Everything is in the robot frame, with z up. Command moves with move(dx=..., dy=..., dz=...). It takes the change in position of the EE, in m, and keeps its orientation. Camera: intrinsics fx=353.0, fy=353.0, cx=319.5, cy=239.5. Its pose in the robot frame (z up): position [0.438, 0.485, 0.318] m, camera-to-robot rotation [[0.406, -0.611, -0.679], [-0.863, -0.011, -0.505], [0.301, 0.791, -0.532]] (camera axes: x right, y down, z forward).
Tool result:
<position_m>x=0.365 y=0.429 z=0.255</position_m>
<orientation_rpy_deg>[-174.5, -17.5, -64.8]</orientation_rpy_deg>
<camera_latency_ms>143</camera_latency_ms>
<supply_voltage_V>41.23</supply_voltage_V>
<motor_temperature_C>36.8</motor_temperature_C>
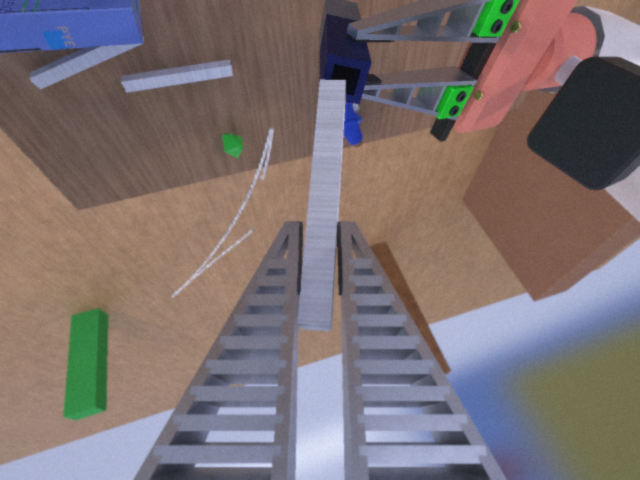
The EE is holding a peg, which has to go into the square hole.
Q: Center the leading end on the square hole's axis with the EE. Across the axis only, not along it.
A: move(dx=0.003, dy=-0.003, dz=0.001)
